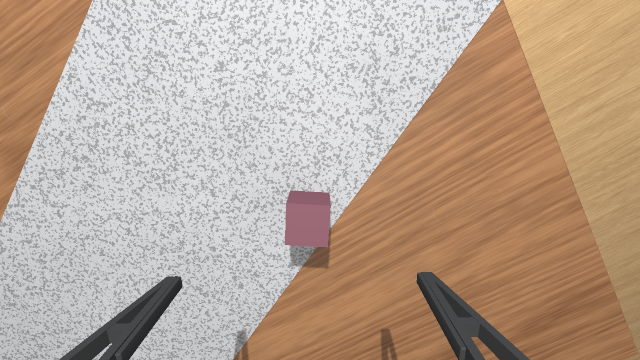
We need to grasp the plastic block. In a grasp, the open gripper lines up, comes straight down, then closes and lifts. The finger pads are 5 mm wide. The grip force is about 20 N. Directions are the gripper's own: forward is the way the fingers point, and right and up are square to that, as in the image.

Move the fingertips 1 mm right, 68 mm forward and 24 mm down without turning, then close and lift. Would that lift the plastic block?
No

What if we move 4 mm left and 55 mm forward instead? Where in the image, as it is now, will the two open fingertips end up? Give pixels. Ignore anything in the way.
[216, 227] and [380, 224]

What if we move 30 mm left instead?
[115, 282] and [349, 278]

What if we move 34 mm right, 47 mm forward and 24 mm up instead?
[273, 193] and [452, 190]

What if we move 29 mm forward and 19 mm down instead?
[211, 279] and [396, 276]

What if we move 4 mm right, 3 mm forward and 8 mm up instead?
[192, 261] and [424, 257]

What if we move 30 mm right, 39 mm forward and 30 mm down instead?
[270, 284] and [442, 281]

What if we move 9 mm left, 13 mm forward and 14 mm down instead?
[180, 291] and [388, 287]

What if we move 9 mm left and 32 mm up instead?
[148, 214] and [399, 209]
